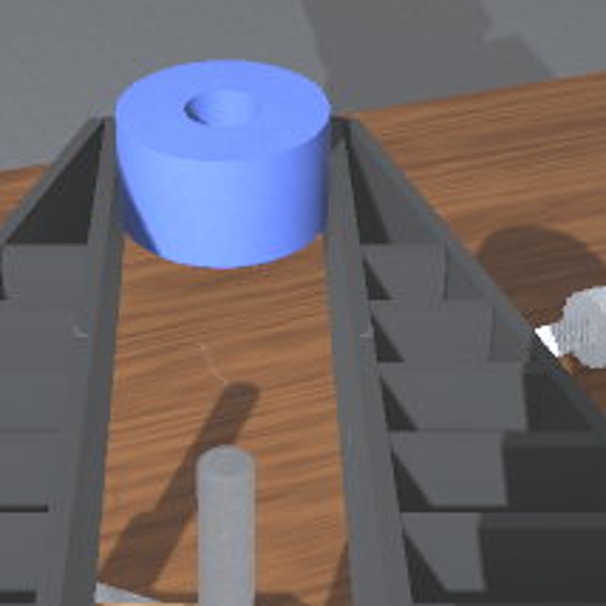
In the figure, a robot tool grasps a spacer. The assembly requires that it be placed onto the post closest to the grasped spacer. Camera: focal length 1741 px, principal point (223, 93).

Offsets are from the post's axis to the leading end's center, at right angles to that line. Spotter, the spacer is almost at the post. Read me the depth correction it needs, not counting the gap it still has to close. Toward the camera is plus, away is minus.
-0.9 mm
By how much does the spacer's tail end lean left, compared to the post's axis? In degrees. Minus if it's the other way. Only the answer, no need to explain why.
1
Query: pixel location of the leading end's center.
(224, 212)
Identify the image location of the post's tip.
(226, 461)
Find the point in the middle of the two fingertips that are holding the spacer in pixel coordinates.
(223, 175)
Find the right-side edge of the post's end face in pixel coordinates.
(250, 461)
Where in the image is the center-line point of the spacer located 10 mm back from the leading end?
(222, 119)
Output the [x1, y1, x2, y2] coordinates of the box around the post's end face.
[202, 446, 250, 476]
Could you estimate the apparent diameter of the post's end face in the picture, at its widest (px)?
47
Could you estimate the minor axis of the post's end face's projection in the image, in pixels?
30
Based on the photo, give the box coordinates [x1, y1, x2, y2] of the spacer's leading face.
[120, 161, 328, 270]
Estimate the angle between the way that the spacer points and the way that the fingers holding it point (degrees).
90
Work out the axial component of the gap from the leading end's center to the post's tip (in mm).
30.1
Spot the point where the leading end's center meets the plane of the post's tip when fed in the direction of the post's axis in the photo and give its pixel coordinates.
(224, 466)
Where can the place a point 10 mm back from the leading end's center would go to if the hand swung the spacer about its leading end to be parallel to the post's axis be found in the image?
(224, 119)
